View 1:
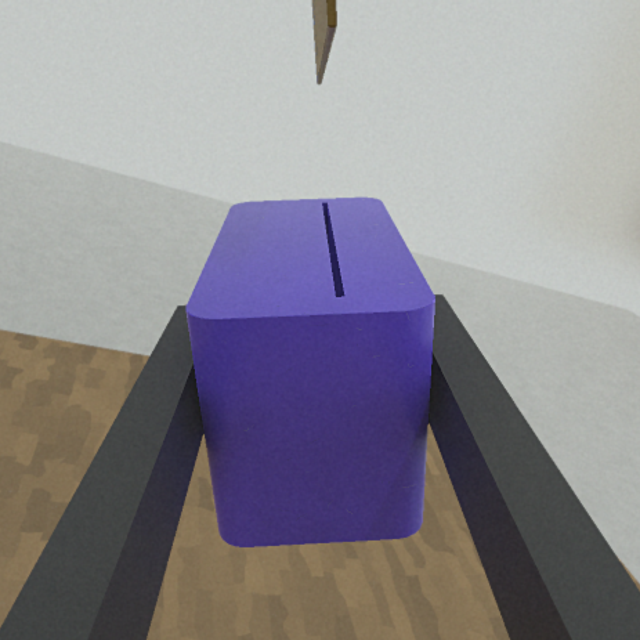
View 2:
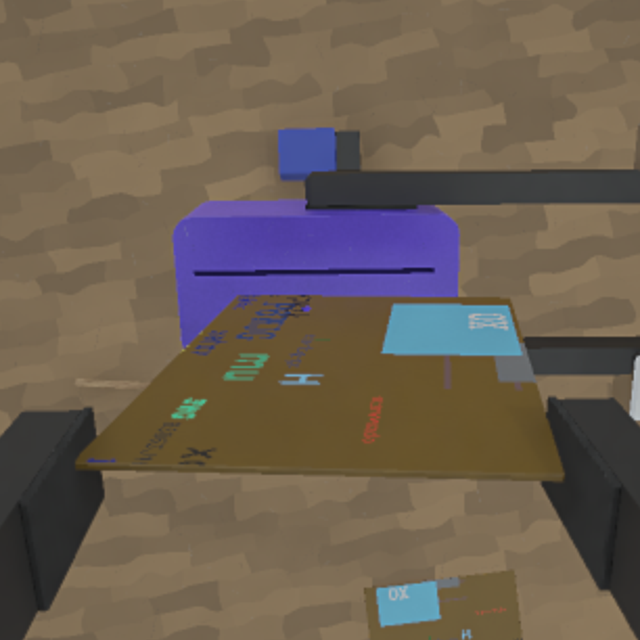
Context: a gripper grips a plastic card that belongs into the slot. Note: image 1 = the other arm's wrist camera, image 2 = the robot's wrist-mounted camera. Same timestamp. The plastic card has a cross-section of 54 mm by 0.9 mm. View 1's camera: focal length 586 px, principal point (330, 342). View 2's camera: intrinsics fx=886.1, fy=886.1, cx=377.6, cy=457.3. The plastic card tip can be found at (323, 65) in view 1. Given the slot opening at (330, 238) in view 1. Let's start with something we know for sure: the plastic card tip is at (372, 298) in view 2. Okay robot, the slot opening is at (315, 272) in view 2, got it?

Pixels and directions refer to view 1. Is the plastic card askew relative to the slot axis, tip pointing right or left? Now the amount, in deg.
2° right
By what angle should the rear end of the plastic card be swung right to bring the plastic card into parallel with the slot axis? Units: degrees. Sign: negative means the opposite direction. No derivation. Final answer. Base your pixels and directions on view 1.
2
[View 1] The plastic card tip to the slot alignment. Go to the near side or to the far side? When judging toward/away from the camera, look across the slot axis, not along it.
far side
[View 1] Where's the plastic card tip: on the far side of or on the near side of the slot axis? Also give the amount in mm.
11 mm to the near side
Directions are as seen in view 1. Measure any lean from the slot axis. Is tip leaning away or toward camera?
toward
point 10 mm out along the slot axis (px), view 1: (329, 179)
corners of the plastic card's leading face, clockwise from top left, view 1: (327, 30), (336, 29), (322, 83), (316, 84)
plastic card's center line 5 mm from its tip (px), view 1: (321, 23)
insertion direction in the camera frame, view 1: [0.03, 0.90, 0.44]
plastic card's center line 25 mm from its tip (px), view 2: (361, 330)
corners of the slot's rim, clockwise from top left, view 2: (198, 271), (430, 267), (430, 273), (199, 276)
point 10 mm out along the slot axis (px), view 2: (315, 279)
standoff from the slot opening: 27 mm
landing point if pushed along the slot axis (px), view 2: (365, 274)
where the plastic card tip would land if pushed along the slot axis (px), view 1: (329, 259)
